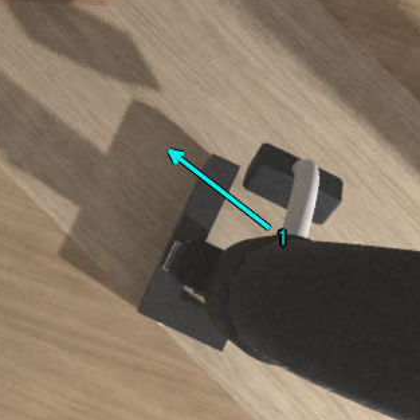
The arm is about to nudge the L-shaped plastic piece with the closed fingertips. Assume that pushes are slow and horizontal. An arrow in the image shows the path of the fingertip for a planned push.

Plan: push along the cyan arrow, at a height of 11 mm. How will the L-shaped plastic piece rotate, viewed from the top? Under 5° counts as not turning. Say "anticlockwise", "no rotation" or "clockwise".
anticlockwise
